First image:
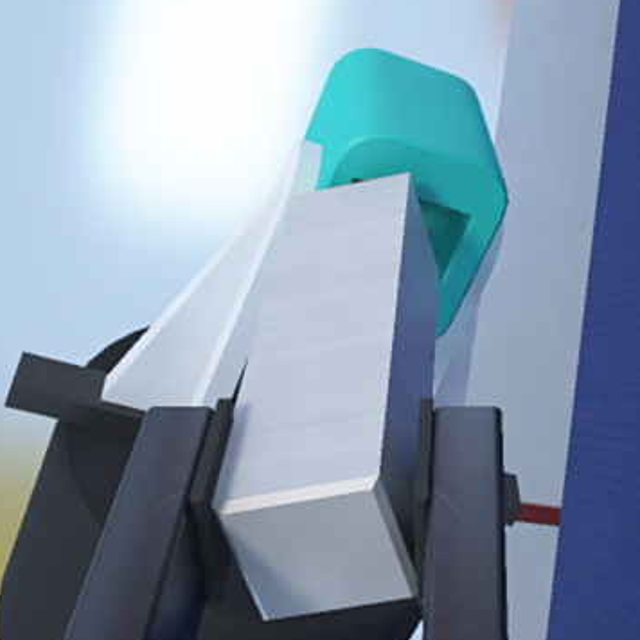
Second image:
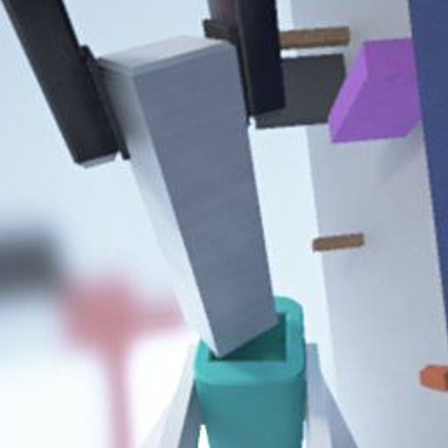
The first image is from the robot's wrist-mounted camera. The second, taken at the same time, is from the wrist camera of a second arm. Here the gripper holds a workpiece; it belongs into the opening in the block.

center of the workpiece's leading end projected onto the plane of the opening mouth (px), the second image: (232, 328)
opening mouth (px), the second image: (250, 334)
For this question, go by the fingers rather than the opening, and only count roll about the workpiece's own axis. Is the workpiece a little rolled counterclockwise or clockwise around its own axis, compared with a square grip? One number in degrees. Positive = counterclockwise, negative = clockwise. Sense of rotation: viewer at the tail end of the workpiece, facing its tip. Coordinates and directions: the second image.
+13
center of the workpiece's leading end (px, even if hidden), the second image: (231, 324)
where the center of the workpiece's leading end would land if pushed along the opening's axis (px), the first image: (366, 227)
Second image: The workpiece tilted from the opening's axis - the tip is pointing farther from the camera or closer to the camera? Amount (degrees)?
farther, 4 degrees
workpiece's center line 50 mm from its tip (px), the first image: (334, 445)
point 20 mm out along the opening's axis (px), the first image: (400, 319)
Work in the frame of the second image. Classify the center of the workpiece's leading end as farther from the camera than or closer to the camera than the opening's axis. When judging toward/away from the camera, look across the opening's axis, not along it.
farther
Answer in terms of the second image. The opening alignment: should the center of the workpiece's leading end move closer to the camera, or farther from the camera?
closer
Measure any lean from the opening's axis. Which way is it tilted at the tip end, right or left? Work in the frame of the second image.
right
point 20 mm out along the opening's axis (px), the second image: (246, 274)
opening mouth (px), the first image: (391, 251)
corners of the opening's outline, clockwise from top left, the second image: (218, 313), (286, 312), (287, 360), (209, 360)
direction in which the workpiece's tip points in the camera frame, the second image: [0.12, 0.73, 0.67]
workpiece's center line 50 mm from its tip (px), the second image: (186, 150)
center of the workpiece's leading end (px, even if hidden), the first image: (367, 231)
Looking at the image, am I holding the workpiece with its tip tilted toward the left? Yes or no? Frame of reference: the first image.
No
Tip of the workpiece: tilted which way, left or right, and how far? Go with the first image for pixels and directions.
7° to the right
